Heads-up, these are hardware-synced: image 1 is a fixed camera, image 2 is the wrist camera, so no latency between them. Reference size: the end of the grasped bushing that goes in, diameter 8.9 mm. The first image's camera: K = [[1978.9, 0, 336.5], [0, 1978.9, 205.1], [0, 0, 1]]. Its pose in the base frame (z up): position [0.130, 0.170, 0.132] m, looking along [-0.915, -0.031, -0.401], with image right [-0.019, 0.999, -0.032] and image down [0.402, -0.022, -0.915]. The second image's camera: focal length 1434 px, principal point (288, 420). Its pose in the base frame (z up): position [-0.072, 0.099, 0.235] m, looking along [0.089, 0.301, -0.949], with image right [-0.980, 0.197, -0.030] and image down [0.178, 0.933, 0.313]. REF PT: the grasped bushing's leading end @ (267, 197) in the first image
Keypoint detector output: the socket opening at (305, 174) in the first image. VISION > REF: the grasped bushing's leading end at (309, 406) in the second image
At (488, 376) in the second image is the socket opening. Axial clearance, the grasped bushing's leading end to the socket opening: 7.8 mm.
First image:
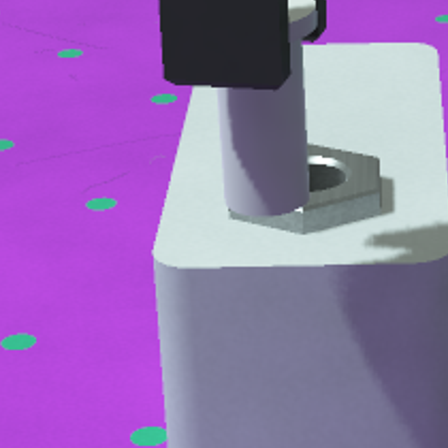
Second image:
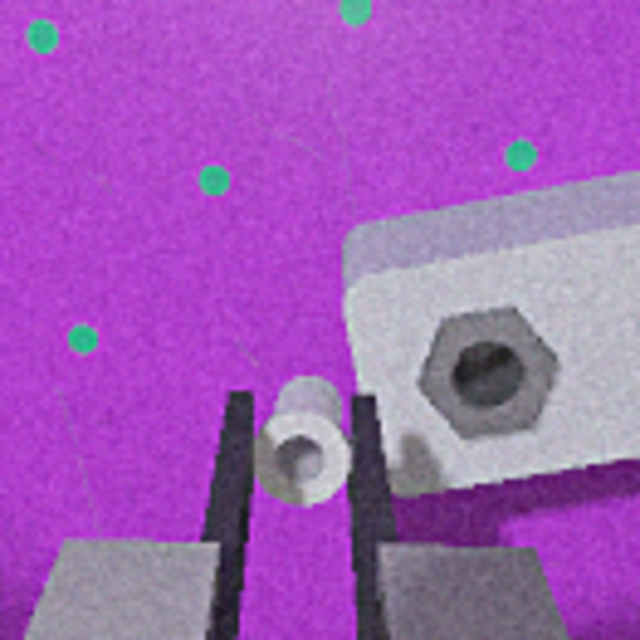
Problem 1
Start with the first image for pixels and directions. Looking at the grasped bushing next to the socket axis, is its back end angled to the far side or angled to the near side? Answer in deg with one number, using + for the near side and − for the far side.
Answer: 2
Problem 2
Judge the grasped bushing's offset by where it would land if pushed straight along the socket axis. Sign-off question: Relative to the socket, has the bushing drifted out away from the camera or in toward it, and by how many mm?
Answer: In toward the camera, 25 mm
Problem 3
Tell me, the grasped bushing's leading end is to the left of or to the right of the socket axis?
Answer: left
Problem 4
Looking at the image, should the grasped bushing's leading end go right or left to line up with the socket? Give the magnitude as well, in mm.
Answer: 4 mm right
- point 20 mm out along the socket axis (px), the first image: (298, 10)
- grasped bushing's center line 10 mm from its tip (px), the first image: (261, 109)
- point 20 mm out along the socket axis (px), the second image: (505, 421)
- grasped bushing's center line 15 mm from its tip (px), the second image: (303, 443)
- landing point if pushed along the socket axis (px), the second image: (310, 390)
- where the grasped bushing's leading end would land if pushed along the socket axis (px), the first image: (270, 265)
